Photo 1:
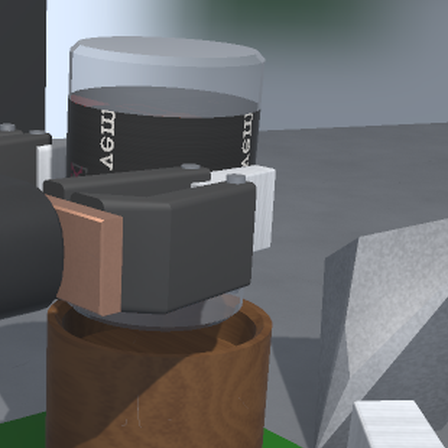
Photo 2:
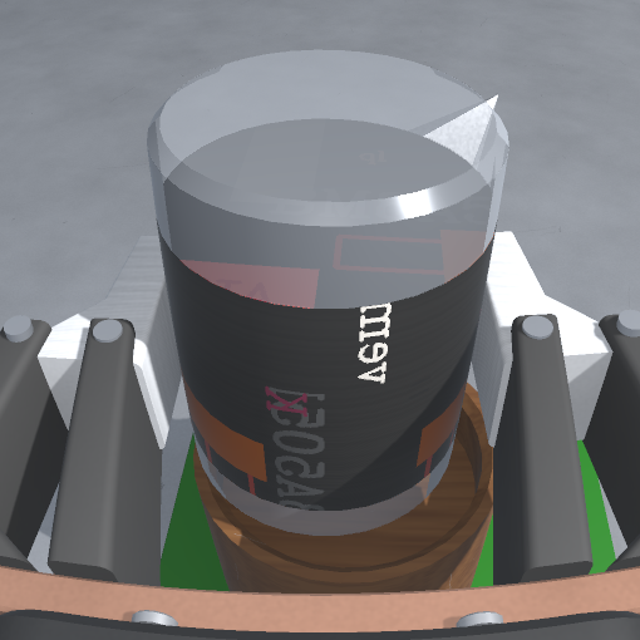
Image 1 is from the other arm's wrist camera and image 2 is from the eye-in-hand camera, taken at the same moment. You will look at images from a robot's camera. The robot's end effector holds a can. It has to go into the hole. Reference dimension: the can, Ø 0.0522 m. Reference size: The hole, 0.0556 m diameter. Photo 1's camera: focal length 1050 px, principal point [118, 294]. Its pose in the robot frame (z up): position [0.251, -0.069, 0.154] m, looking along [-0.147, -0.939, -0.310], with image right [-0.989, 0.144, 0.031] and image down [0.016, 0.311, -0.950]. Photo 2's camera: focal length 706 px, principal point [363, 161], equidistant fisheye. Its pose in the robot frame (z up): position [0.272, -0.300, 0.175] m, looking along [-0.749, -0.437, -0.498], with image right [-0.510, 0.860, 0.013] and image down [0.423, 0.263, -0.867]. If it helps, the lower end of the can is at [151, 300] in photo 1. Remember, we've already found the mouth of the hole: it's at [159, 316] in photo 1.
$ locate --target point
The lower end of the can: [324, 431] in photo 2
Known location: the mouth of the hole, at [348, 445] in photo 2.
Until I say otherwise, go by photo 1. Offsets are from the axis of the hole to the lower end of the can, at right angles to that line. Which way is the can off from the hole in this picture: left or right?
left
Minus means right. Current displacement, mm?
2 mm
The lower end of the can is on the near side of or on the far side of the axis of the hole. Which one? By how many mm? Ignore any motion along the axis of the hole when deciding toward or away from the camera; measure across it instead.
4 mm to the far side
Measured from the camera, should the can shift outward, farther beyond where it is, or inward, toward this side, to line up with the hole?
Inward
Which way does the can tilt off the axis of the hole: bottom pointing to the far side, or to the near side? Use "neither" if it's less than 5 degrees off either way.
neither
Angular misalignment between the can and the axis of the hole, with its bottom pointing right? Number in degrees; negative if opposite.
-1
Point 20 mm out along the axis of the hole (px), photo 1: [162, 248]
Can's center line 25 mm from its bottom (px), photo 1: [156, 217]
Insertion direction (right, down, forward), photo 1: [-0.03, 0.95, 0.31]
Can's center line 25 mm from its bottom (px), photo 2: [325, 347]
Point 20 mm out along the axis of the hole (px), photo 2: [348, 381]
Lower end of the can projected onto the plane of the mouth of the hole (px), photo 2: [324, 440]
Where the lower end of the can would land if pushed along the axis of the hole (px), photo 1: [151, 310]
